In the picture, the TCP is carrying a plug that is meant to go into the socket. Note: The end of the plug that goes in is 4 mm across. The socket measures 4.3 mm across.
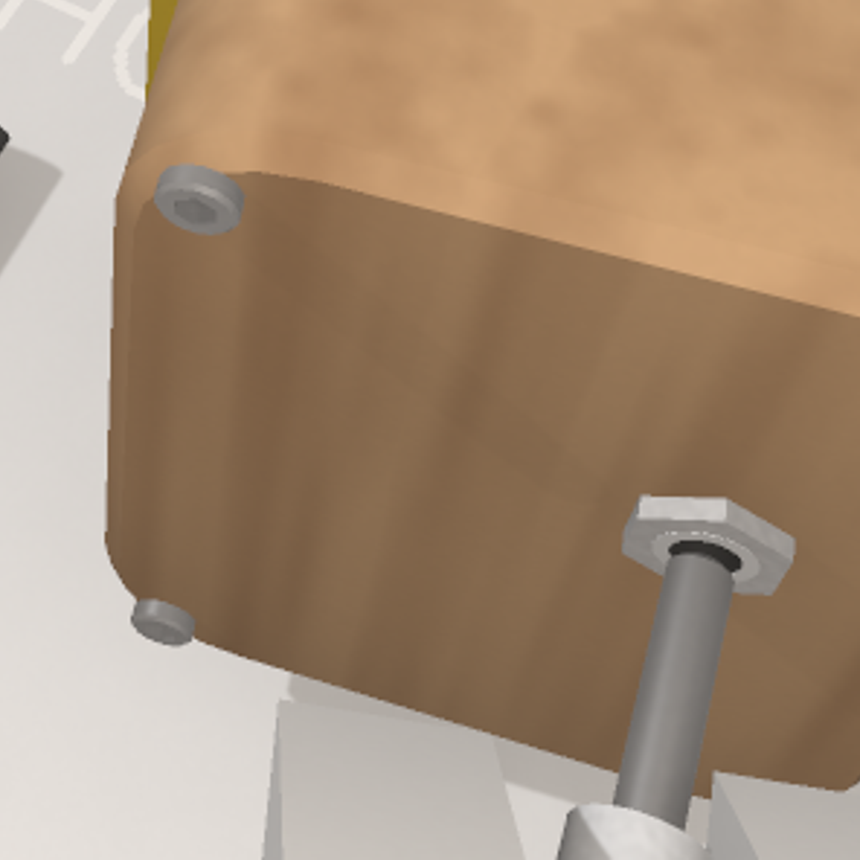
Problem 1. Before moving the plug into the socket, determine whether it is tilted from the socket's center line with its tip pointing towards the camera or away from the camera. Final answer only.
away

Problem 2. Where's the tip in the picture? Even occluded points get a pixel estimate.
[702, 565]

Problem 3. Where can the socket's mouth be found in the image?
[705, 556]

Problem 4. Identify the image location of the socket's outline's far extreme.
[703, 572]

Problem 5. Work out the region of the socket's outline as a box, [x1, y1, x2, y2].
[668, 539, 742, 574]

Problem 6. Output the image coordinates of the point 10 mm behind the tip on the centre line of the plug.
[670, 714]

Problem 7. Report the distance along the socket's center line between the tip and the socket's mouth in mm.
0.3 mm

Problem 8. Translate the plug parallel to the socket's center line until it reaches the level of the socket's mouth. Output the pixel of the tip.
[702, 560]
